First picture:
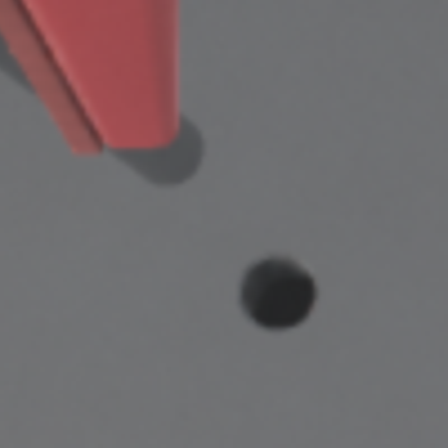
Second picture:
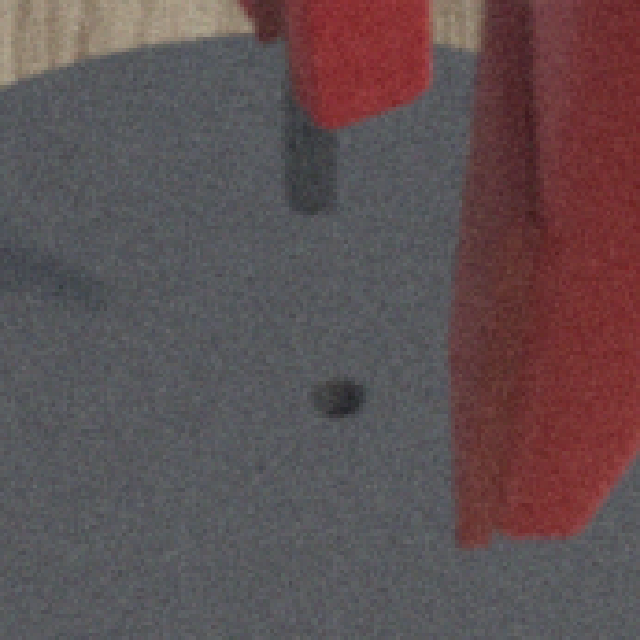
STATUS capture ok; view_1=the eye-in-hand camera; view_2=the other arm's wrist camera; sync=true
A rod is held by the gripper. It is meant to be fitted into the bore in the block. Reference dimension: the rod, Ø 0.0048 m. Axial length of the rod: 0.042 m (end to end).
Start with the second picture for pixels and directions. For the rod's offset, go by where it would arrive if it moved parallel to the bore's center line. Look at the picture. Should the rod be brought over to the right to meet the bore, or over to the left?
right

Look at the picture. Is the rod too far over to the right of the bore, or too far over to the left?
left

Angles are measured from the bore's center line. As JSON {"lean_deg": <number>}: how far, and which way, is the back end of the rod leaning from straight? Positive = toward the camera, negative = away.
{"lean_deg": 12}

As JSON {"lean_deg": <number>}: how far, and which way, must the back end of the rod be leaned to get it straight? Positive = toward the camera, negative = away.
{"lean_deg": -12}

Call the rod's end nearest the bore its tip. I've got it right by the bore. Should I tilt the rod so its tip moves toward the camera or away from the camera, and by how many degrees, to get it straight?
Tip toward the camera, 12°

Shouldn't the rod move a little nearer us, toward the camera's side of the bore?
No
